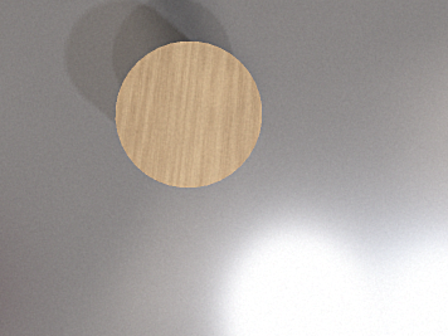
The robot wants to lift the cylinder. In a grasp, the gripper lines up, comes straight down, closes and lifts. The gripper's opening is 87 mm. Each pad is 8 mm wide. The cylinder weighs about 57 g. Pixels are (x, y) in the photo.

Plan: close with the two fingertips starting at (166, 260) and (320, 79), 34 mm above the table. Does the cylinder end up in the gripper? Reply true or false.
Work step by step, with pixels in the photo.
Way in: clear.
The fingers overlap it by 17 mm from their tips.
They only catch its edge, so the first finger pushes it aside.
Answer: false
